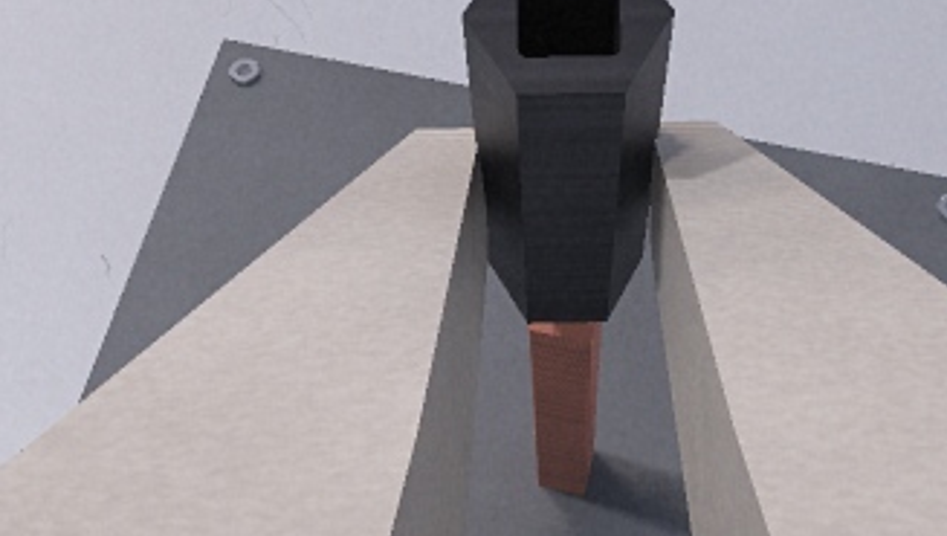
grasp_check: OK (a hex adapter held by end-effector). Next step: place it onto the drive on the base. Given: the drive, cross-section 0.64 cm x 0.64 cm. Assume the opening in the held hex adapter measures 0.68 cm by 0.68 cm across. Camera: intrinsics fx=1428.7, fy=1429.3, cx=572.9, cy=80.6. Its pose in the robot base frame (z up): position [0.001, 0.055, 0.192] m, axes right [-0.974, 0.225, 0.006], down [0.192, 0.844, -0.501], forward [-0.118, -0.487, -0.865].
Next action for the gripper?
Twist the hex adapter 14 degrees clockwise, as seen from its top. Then push it straight on.
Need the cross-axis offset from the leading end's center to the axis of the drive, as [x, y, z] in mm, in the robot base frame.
[-0.1, 0.1, 0.0]
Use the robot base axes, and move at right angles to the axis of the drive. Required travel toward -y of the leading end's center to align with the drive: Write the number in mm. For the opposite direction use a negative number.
-0.1
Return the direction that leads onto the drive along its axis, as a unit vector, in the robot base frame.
[0.00, 0.00, -1.00]
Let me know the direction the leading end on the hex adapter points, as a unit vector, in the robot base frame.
[0.00, 0.00, -1.00]
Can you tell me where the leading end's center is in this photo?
(565, 260)
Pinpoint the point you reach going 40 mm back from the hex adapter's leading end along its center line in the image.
(568, 24)
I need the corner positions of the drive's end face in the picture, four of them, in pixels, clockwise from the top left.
(542, 269), (605, 282), (591, 342), (527, 329)
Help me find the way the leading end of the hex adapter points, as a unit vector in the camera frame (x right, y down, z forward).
[-0.01, 0.50, 0.87]
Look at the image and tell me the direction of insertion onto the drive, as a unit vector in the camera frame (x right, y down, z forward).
[-0.01, 0.50, 0.87]
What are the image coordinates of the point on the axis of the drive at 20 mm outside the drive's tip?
(567, 219)
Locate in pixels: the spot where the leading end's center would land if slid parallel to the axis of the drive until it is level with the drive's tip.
(565, 304)
